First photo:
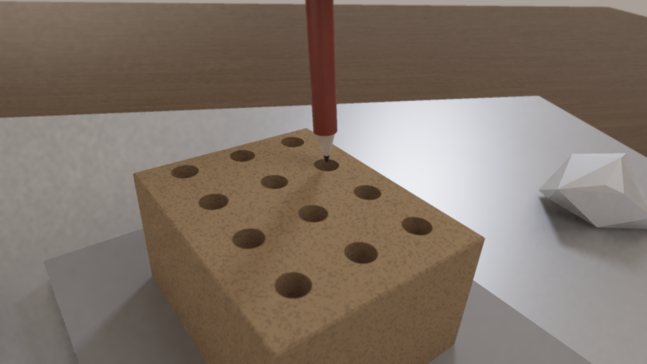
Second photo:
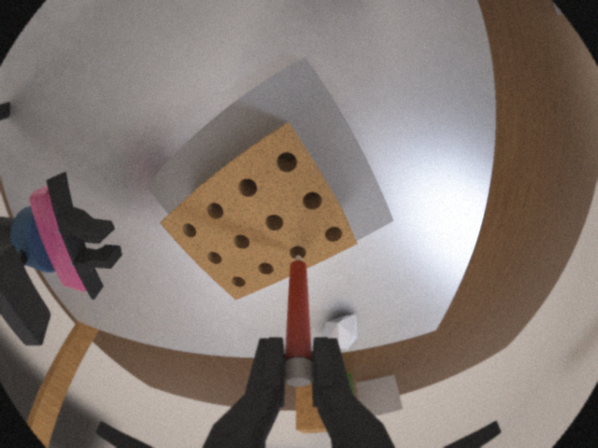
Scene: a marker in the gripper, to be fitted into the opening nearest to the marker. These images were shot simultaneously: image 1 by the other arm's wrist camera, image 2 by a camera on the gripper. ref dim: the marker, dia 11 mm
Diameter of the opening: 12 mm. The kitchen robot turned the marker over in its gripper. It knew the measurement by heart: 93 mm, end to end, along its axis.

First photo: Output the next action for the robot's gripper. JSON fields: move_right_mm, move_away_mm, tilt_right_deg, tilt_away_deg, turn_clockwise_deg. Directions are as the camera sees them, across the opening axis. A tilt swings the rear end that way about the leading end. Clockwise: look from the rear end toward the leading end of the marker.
{"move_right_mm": 0.0, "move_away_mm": -0.3, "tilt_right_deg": 5, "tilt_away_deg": 1, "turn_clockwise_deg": 0}
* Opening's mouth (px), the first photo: (326, 164)
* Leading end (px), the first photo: (326, 161)
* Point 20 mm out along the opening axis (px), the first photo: (328, 125)
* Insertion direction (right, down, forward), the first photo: [-0.05, 0.86, 0.51]
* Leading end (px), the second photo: (298, 254)
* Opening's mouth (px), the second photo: (297, 252)
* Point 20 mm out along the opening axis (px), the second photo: (297, 271)
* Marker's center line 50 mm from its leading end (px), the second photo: (298, 305)
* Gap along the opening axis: 1.4 mm
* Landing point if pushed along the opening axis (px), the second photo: (298, 252)
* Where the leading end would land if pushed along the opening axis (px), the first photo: (326, 164)
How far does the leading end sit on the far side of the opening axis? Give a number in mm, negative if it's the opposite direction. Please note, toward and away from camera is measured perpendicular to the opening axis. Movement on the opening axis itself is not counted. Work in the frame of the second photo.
0.1
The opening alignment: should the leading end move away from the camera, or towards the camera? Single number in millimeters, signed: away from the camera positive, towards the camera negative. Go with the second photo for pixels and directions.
-0.1
